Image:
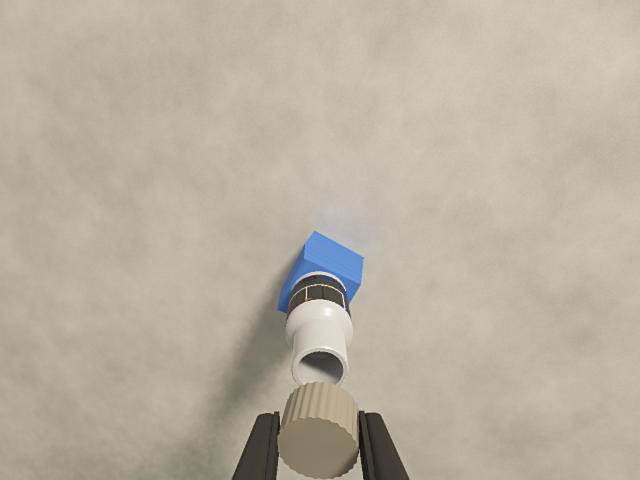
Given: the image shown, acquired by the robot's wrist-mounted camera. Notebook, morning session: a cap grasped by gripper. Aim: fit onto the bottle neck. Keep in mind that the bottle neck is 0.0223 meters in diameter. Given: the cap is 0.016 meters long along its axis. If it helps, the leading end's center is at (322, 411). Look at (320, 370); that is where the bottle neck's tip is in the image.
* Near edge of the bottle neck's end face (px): (319, 347)

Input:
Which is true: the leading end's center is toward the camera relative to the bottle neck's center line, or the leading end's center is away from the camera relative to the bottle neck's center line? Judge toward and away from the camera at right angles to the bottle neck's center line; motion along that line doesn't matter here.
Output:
Away
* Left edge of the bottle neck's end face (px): (292, 371)
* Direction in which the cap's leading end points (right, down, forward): [0.13, -0.33, 0.94]
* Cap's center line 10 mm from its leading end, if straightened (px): (323, 434)
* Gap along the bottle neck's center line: 10.0 mm
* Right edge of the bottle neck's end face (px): (347, 370)
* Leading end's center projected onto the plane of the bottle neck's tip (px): (321, 391)
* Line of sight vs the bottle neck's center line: 40.3°
